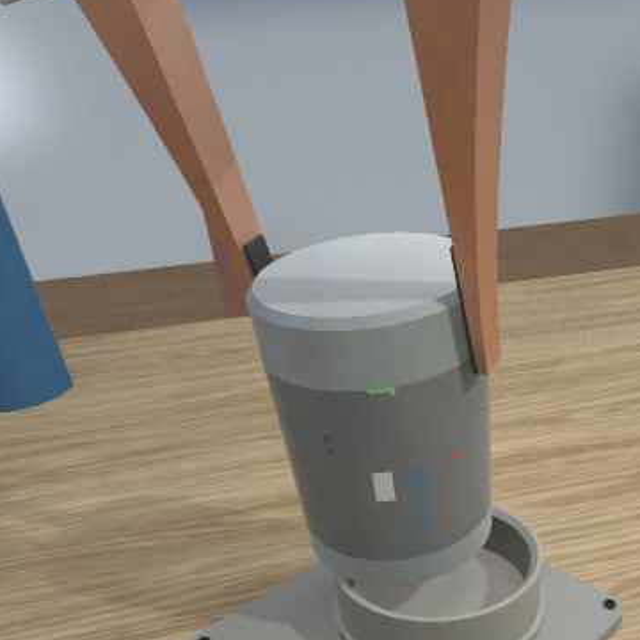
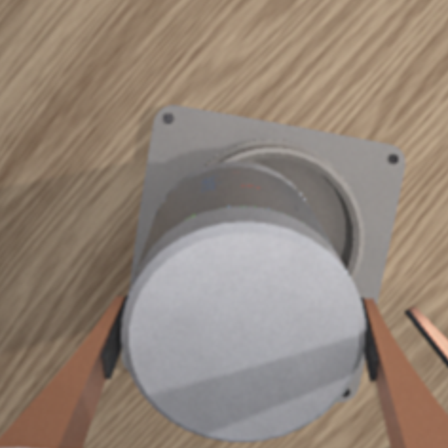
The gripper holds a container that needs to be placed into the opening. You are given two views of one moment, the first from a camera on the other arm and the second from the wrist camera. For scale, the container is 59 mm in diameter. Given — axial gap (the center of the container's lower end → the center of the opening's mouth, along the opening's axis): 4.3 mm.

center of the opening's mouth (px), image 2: x=272, y=241
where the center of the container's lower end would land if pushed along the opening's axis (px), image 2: x=234, y=240
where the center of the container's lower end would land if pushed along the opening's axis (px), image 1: x=402, y=537
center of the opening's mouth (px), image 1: x=436, y=550
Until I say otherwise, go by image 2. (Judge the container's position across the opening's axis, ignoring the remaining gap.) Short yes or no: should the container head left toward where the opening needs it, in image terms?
No
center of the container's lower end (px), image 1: x=401, y=526
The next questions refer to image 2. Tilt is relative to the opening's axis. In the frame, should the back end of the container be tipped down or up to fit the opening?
up
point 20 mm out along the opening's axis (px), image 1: x=434, y=497
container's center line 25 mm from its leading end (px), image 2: x=236, y=266
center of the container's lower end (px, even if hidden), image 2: x=234, y=242
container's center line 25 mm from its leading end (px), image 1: x=392, y=462
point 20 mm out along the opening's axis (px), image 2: x=276, y=253
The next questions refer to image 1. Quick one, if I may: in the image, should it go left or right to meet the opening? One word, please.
right
